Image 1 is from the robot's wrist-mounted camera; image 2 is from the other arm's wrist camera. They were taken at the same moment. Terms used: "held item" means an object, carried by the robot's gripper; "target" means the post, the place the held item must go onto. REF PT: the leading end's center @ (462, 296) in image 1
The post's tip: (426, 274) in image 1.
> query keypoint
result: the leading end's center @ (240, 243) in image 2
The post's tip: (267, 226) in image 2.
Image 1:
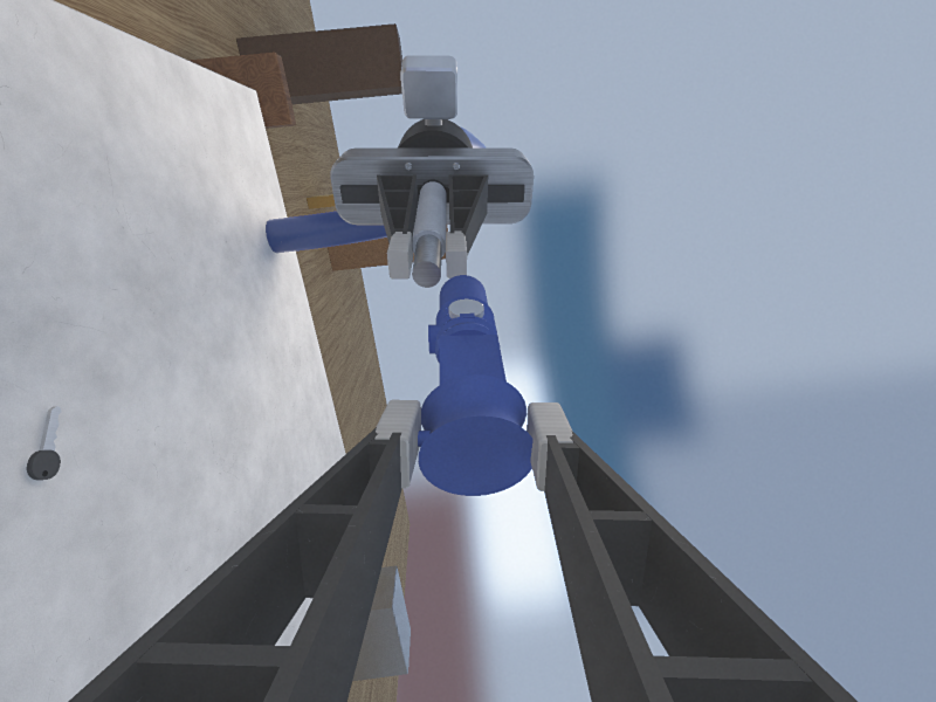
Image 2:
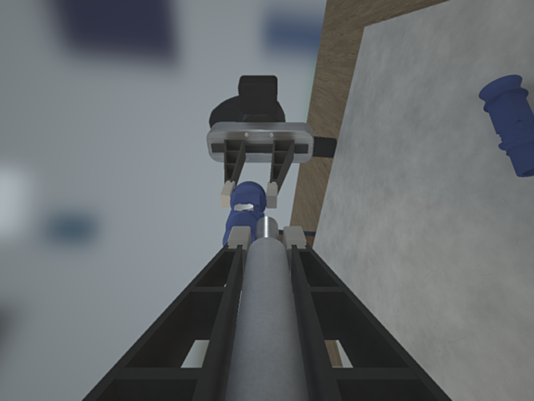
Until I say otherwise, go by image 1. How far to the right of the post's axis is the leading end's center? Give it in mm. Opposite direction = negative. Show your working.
Leading end at (462, 296), post at (426, 274)
Gap along the axis ≈ 0.5 mm
Pushed straight on, it lands at (462, 295)
Its miss has a component of 36.2 px to the right
Scale that way ≈ 2.08 px/mm
Offset = 36.2 / 2.08 = 17.4 mm
So: 17.4
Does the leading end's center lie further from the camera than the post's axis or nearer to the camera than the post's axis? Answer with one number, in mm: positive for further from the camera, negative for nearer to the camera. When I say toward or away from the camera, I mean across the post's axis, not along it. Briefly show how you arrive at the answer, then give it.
Image 1: leading end at (462, 296), post at (426, 274)
Image 2: leading end at (240, 243), post at (267, 226)
Let g be the gap along the axis, d the offset away from image 1's camera, and s the offset to the right in image 1
s ≈ 17.4 mm
In image 1 it looks 8.5 mm out along the axis: 0.44 g + 0.9 d - 0.09 s = 8.5
In image 2 it looks -10.3 mm out along the axis: 0.39 g - 0.92 d - 0.03 s = -10.3
Solving: g = 0.6 mm, d = 10.9 mm
So: 10.9
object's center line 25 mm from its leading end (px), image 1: (465, 322)
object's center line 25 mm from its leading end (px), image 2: (243, 227)
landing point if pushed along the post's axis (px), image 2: (240, 243)
